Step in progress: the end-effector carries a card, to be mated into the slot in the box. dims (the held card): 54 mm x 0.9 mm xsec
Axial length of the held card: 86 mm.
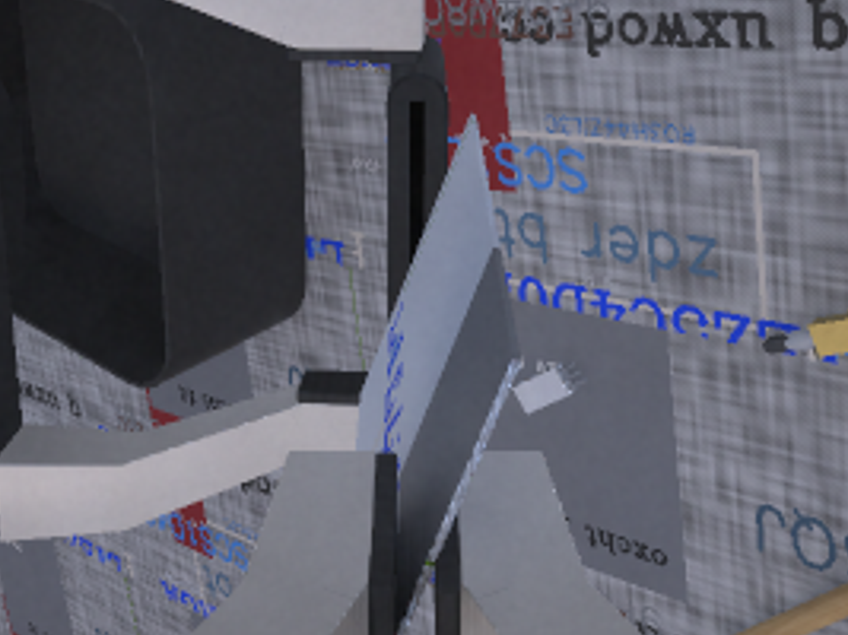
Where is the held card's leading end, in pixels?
(416, 258)
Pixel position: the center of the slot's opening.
(416, 253)
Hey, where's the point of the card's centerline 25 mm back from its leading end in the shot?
(416, 323)
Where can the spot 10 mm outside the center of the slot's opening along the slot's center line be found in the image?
(416, 275)
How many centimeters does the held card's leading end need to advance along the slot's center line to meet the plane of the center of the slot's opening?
0.88 cm
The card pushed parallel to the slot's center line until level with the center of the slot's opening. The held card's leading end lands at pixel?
(416, 239)
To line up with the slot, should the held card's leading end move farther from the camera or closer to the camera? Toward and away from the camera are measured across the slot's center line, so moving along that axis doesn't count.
farther
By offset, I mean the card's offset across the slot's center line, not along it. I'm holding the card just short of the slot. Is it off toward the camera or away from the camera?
It's off toward the camera.
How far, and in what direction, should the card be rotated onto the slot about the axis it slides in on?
20.0 degrees counterclockwise
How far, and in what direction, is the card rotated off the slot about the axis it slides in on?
20.0 degrees clockwise
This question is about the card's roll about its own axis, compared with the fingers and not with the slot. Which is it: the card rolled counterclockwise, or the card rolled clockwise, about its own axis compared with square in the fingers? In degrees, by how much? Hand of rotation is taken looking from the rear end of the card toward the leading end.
20.0° clockwise
